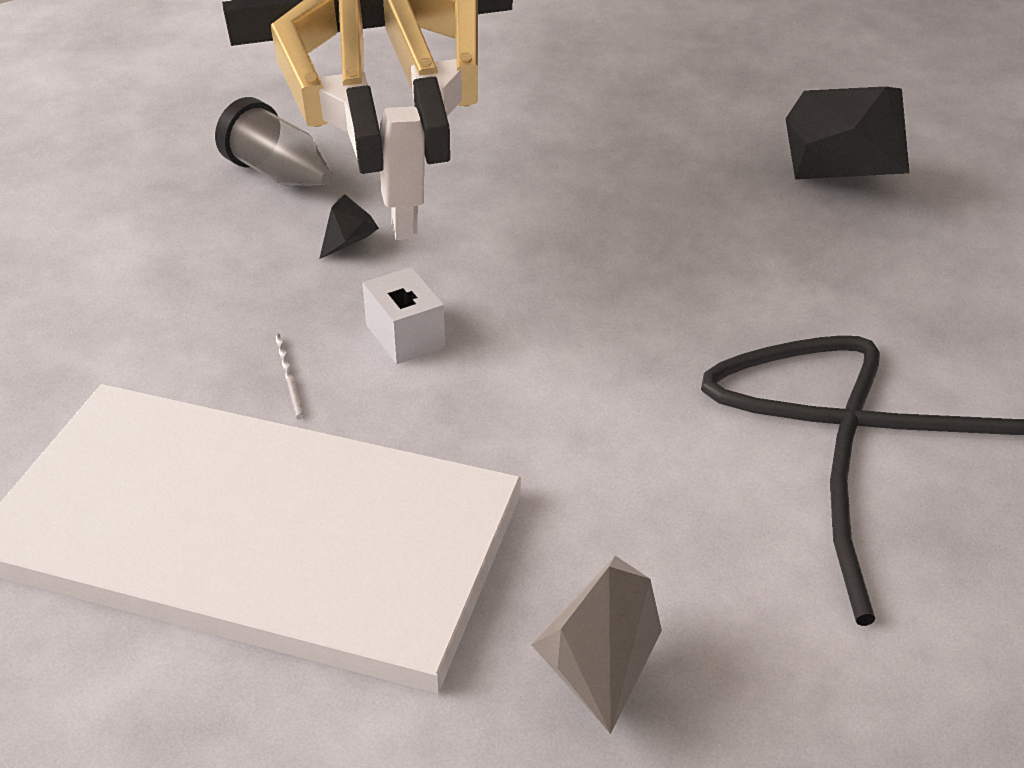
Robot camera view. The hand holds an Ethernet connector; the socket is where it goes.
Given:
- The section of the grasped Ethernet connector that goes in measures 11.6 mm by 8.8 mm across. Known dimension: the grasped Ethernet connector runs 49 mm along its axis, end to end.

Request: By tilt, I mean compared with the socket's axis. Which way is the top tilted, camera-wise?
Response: Away from the camera.
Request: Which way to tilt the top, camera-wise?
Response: Toward the camera.
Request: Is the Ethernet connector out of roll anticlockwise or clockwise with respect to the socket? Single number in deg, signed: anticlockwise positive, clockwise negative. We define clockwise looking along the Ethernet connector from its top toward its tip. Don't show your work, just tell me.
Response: -17
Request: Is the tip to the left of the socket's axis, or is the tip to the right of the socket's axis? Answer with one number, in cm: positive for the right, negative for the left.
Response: 0.18
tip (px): (402, 231)
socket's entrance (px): (401, 298)
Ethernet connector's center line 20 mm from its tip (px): (402, 185)
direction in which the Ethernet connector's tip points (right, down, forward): [-0.06, 0.77, 0.63]
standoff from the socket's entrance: 3.10 cm
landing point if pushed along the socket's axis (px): (406, 296)
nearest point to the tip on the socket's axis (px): (397, 233)
